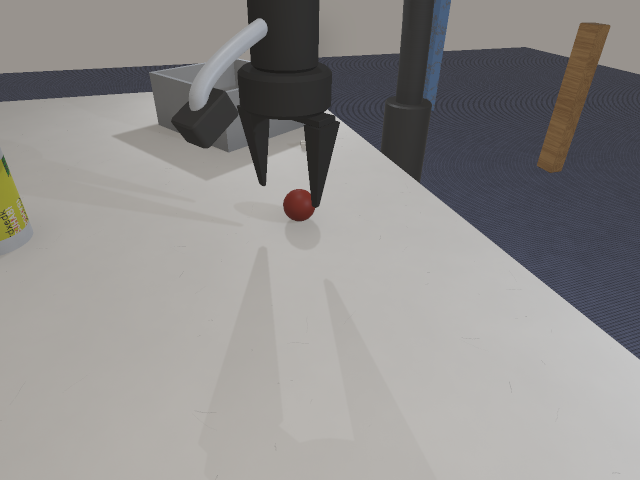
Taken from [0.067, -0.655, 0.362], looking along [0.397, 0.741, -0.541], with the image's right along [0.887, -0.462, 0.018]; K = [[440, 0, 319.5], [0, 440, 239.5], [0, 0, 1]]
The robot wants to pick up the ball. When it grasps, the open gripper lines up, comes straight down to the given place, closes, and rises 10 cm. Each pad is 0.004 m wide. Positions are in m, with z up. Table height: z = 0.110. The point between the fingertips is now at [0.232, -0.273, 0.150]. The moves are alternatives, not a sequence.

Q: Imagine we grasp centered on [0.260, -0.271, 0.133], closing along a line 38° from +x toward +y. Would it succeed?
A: No

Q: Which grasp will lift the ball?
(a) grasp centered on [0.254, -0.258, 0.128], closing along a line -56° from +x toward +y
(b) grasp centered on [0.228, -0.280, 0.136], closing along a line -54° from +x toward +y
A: (a)
